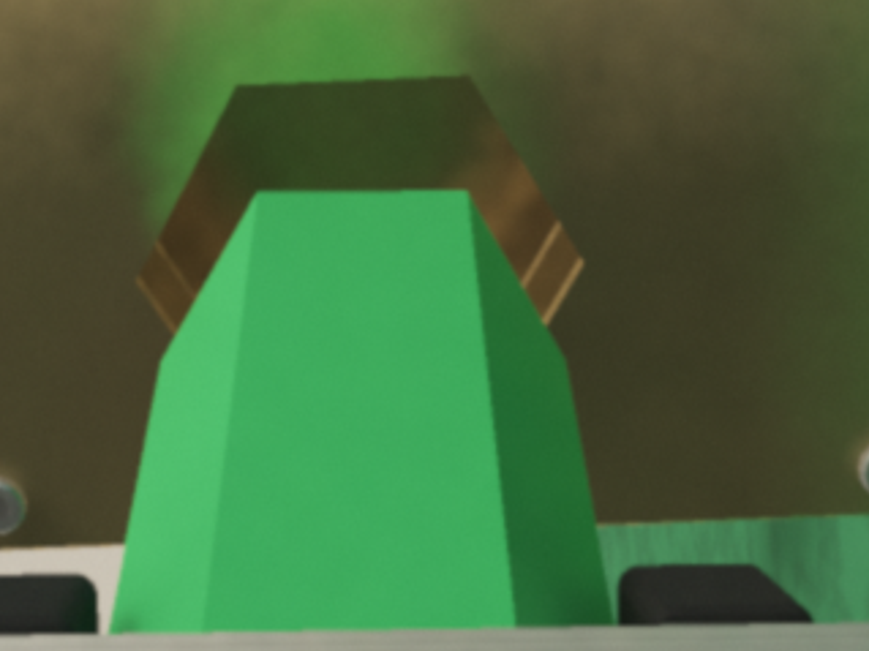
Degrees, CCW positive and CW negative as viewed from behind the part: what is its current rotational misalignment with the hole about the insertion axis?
-1.7°
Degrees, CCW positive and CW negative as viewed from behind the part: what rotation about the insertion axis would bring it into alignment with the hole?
1.7°
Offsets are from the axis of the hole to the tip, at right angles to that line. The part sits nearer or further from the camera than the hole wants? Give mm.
Further, 3.4 mm.
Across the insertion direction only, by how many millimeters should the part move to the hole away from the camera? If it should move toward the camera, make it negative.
-3.4 mm
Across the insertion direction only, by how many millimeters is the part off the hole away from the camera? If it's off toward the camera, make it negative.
+3.4 mm
